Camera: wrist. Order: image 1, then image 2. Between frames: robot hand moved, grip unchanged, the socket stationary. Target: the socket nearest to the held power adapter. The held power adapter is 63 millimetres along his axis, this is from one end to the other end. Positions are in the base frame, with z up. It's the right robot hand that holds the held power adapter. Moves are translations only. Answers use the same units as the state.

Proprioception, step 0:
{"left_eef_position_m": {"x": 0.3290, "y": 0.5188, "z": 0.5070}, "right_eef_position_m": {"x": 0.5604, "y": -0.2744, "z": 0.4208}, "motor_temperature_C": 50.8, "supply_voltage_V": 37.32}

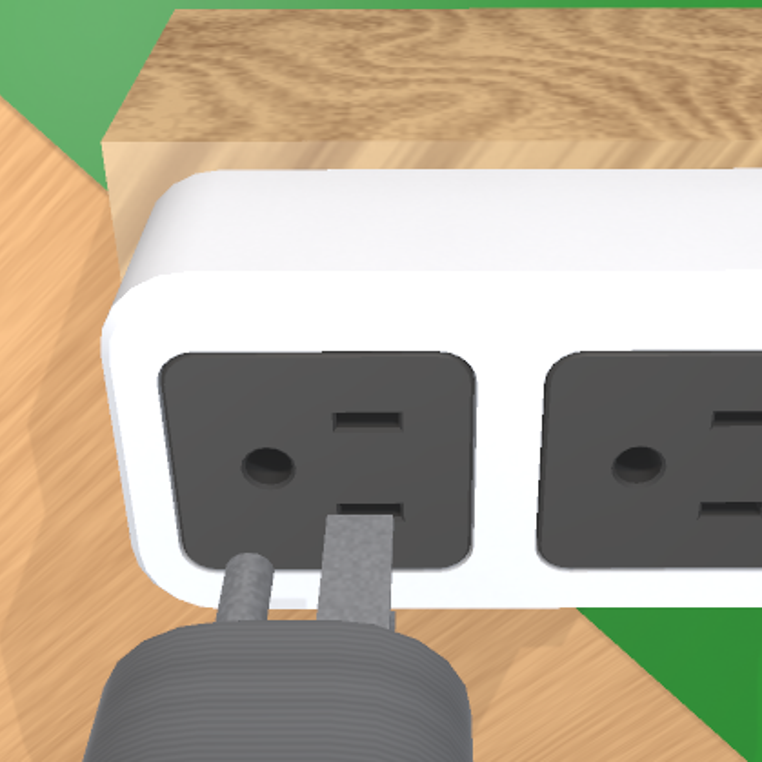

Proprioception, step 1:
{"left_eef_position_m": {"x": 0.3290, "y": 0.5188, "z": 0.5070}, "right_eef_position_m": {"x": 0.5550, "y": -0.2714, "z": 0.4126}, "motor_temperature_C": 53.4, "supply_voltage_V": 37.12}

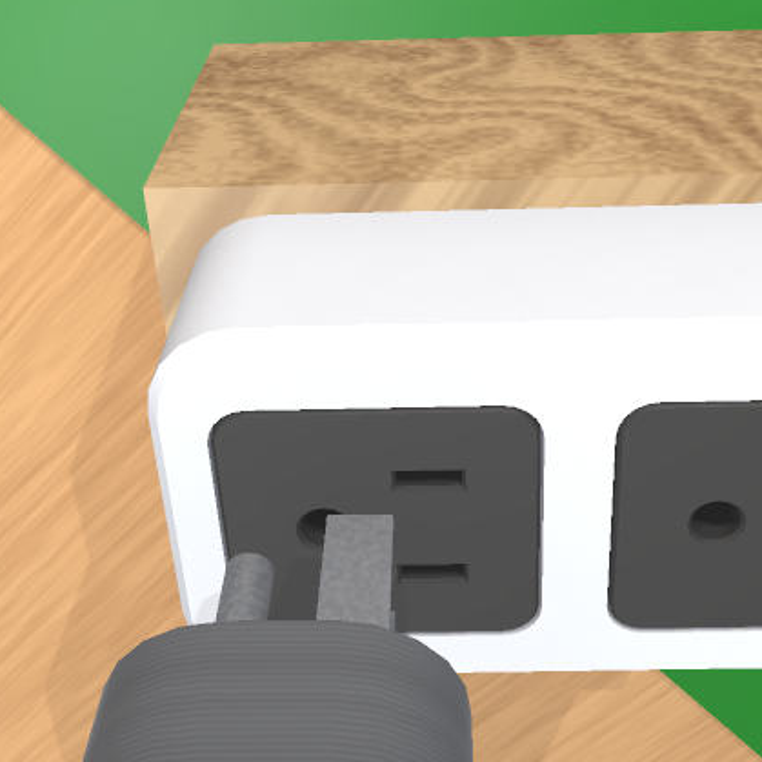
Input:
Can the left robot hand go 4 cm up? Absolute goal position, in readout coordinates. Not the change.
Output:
{"x": 0.3290, "y": 0.5188, "z": 0.5470}
